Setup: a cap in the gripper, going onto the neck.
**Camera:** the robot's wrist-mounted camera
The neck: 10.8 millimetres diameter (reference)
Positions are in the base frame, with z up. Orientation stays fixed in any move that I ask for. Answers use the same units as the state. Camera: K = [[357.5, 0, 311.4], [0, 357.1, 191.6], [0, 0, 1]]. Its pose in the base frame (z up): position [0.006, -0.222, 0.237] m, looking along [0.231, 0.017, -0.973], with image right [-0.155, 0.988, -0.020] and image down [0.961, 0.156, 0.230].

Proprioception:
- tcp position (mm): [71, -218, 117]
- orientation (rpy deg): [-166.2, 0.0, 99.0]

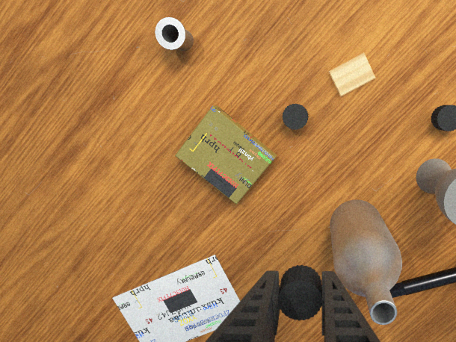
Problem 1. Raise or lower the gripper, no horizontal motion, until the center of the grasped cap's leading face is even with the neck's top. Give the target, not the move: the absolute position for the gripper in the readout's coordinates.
[71, -218, 117]

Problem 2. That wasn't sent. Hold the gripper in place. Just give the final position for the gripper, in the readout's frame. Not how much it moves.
[71, -218, 117]
